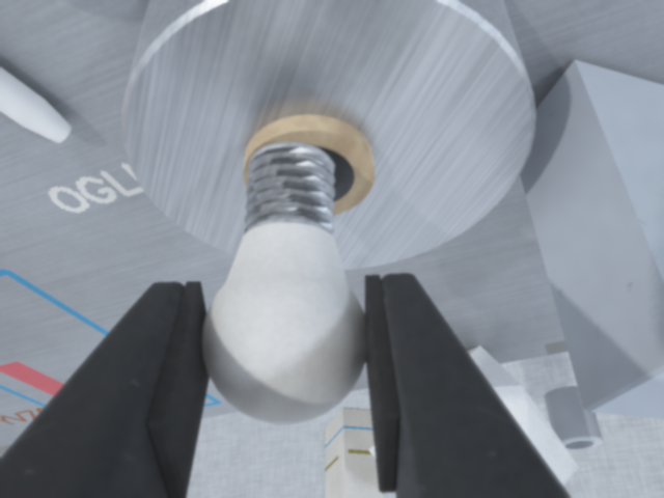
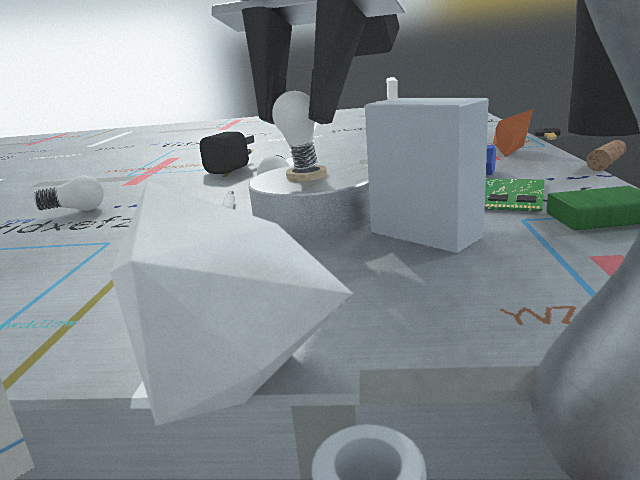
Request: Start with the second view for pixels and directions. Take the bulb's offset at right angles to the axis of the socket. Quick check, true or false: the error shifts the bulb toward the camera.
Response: False
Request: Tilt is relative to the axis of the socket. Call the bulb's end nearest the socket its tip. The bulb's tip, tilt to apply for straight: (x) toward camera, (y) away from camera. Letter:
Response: x
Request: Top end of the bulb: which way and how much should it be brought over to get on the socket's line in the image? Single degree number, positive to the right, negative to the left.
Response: 6°
